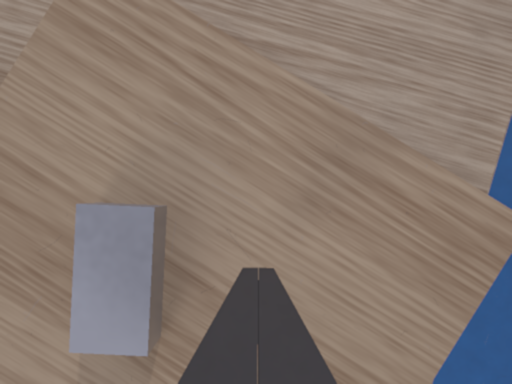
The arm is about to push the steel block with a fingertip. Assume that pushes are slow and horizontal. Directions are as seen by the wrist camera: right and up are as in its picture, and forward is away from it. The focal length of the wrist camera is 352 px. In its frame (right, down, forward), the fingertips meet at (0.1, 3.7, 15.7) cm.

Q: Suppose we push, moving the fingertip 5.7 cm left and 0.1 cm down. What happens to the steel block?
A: It slides along with almost no turn.

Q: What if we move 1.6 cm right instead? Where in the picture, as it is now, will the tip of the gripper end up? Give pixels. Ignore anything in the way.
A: (293, 273)

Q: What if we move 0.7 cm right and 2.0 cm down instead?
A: (274, 318)
